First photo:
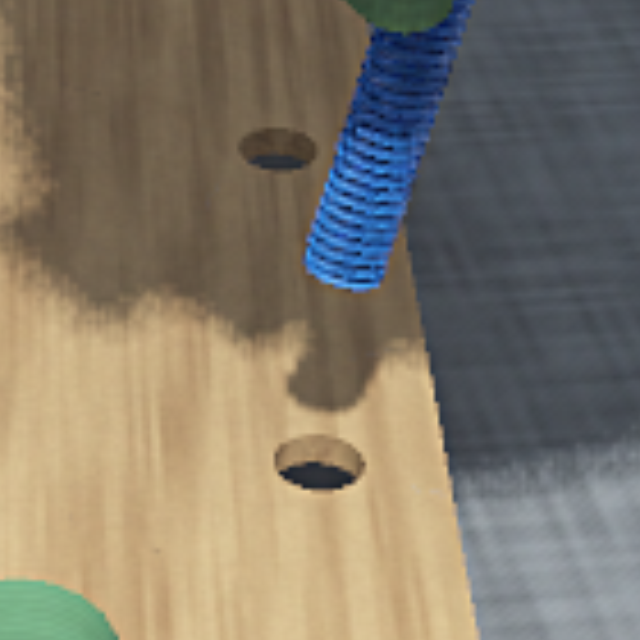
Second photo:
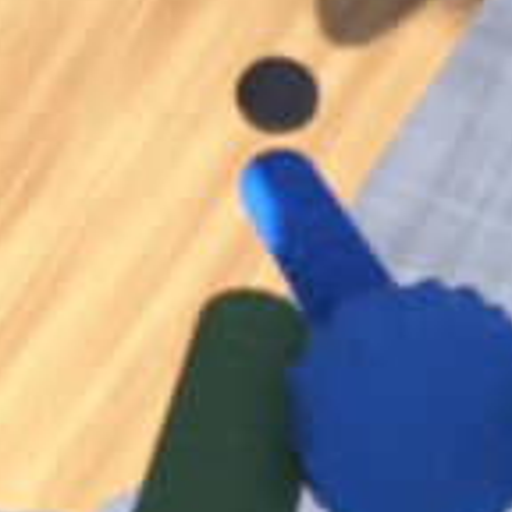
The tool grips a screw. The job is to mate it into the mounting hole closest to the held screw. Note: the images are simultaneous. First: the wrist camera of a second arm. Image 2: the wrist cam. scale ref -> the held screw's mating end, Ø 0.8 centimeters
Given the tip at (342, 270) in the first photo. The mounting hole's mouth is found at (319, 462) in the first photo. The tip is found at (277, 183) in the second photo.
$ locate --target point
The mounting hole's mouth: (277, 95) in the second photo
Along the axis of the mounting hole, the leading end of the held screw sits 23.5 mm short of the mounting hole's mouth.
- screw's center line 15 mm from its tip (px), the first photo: (386, 129)
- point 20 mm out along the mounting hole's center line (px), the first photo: (333, 295)
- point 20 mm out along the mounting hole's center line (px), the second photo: (277, 160)
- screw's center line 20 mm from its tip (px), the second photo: (332, 272)
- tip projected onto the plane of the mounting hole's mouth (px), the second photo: (277, 104)
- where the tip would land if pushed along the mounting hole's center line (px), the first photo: (324, 467)
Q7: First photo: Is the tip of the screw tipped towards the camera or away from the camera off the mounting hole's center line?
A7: towards
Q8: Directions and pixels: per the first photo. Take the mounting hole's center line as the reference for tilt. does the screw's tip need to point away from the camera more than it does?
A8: yes
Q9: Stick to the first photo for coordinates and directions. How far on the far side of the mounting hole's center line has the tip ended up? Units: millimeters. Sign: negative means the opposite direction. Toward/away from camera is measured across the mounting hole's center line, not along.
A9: -0.8
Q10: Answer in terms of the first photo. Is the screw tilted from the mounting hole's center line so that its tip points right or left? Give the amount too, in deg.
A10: 11° left
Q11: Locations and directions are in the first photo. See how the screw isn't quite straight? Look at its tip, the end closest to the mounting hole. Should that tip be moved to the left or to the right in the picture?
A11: Right
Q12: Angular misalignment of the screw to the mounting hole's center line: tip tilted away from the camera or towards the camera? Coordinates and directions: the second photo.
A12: towards
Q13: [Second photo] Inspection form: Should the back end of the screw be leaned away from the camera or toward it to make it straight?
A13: The back end should be leaned 2° toward the camera.
